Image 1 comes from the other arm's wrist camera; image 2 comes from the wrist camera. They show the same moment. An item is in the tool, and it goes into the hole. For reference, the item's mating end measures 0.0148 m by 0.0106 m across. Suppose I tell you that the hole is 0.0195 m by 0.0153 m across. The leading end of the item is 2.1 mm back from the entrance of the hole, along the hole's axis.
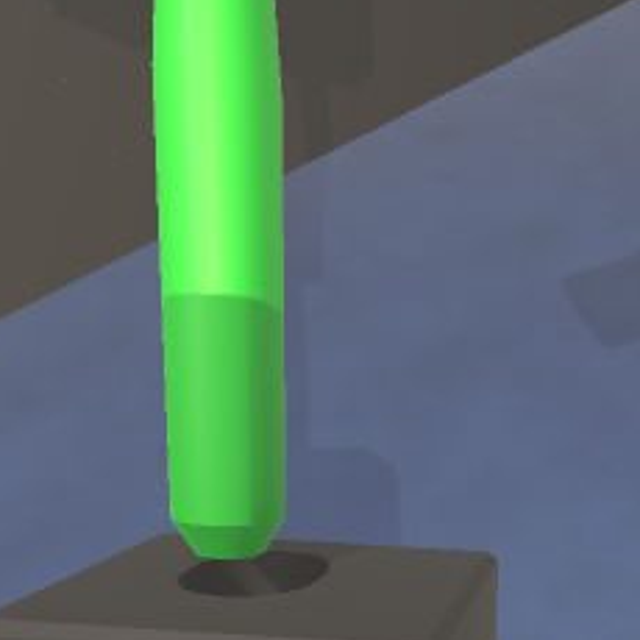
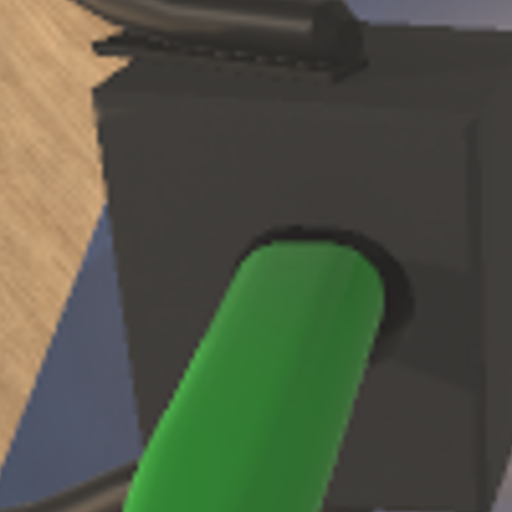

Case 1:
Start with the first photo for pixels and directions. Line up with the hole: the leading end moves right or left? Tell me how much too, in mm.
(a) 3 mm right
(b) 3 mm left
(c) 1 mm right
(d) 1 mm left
a

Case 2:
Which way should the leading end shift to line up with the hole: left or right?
Right

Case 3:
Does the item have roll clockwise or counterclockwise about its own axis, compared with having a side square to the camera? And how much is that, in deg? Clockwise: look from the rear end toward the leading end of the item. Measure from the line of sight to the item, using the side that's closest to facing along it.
22 degrees clockwise

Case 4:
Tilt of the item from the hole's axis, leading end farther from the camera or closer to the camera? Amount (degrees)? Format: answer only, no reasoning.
5 degrees closer

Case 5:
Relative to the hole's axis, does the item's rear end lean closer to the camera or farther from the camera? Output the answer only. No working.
Farther

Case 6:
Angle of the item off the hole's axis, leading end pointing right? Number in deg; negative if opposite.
-3

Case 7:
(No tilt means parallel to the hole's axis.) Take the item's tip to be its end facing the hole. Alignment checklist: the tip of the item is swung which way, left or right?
left
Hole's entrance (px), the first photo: (256, 572)
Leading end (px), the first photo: (230, 552)
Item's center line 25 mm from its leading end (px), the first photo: (225, 320)
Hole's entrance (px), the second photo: (322, 298)
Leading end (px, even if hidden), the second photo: (316, 279)
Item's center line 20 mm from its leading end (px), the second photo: (284, 357)
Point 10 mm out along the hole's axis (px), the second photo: (298, 334)
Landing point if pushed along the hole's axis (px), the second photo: (321, 272)
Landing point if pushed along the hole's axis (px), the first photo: (232, 570)
